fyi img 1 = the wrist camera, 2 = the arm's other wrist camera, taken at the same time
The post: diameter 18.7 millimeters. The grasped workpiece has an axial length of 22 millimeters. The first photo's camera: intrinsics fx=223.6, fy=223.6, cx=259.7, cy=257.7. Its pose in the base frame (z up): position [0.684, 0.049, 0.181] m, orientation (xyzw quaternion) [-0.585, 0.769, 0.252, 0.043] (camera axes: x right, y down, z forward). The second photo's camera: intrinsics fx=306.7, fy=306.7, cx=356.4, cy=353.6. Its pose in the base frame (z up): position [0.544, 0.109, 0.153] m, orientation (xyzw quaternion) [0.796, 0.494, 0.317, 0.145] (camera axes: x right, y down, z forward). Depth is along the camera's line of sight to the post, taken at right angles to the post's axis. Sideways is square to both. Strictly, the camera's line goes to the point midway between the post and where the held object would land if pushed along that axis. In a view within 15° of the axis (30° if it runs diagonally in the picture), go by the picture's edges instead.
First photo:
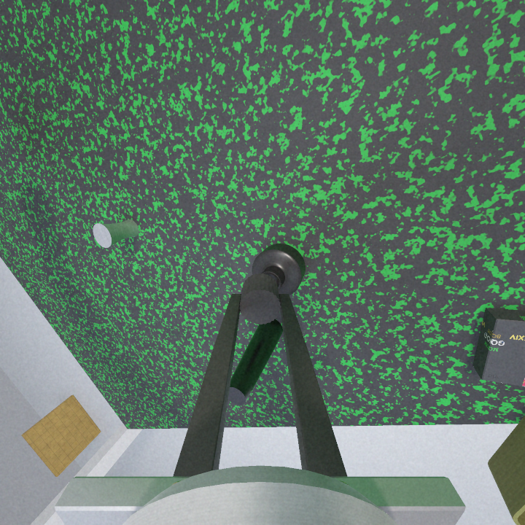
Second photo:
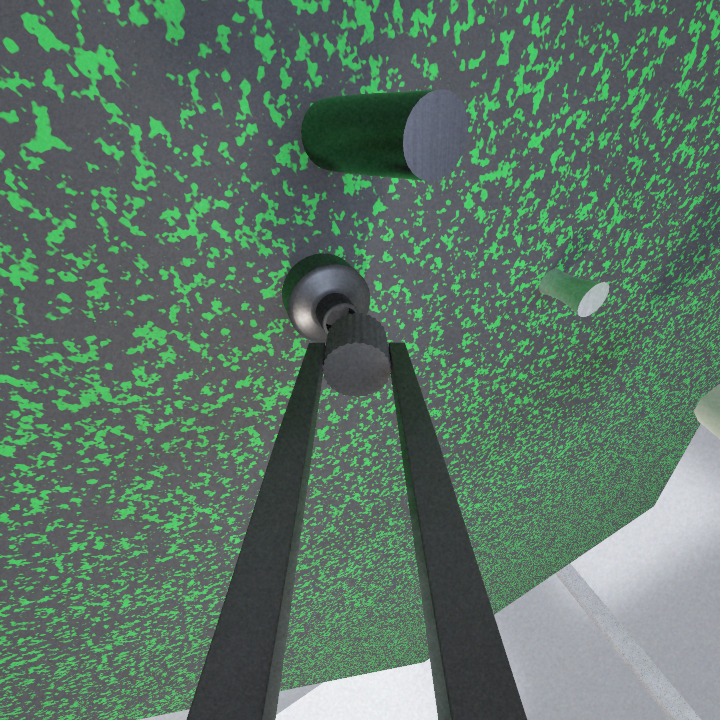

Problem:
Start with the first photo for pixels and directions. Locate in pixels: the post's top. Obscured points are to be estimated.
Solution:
[269, 282]
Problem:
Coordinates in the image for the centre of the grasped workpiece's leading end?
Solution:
[260, 289]
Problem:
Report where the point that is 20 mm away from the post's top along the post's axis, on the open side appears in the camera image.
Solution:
[259, 295]
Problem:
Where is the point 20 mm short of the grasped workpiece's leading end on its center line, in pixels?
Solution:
[260, 305]
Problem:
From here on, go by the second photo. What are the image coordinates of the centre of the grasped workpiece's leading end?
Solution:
[356, 339]
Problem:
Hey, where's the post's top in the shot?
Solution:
[341, 322]
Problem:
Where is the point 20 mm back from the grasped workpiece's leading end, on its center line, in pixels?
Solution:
[356, 367]
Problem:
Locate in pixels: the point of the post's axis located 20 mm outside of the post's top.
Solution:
[357, 344]
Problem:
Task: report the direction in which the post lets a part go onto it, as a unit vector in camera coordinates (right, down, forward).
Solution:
[-0.36, -0.54, 0.76]
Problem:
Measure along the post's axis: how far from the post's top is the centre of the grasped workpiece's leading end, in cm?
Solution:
1.45 cm
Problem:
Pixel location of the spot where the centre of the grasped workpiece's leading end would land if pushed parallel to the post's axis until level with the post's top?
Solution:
[345, 323]
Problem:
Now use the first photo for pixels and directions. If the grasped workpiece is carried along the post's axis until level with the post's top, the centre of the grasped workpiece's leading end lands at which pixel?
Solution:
[266, 280]
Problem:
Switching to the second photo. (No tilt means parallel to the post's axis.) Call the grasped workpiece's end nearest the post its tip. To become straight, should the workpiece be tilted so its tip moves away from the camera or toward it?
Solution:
It should be tilted so its tip moves toward the camera.
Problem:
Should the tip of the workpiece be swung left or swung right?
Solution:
It should be swung left.
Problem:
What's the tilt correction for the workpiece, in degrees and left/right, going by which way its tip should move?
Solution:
18° left
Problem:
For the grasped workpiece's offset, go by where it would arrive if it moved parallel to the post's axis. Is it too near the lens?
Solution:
No
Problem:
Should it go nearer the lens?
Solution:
Yes
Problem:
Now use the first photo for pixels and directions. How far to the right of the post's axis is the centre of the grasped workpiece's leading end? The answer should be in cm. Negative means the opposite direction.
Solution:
-0.23
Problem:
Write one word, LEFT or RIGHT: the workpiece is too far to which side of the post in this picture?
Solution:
LEFT
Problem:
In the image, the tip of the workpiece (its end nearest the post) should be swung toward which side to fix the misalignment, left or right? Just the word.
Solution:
right
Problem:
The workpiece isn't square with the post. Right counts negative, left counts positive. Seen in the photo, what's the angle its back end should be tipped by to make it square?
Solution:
18°
